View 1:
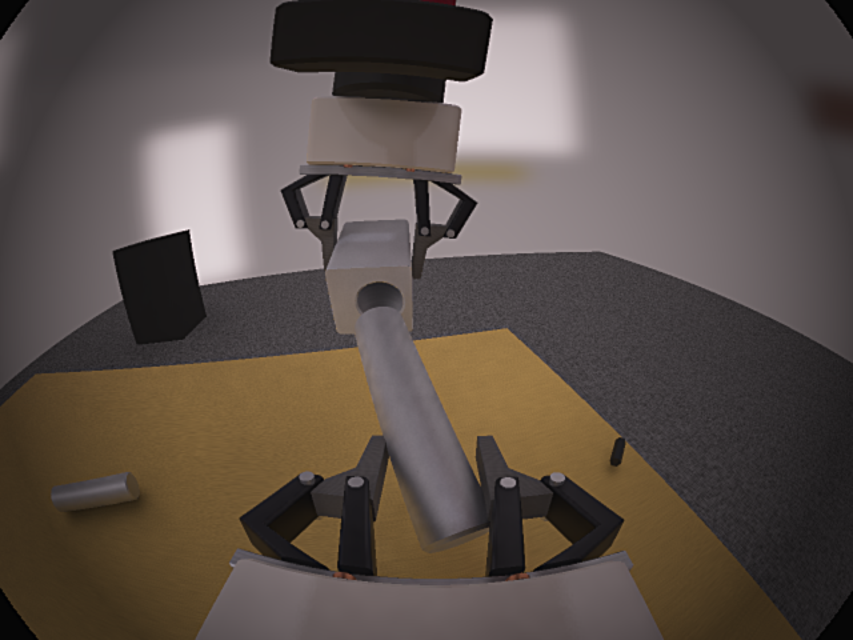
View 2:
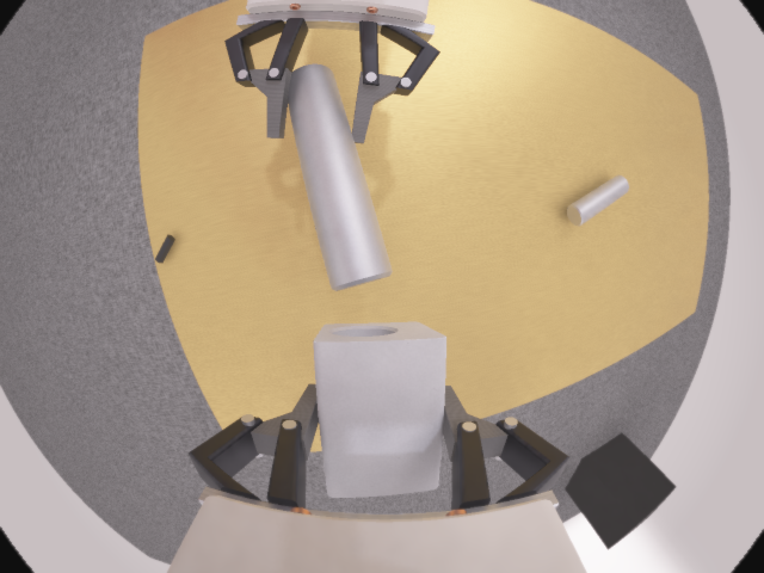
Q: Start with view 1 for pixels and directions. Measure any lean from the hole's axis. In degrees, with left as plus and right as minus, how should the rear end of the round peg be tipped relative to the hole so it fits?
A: +15°

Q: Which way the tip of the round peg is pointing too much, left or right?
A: It points too much to the left.

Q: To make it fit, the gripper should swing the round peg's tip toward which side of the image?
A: Right
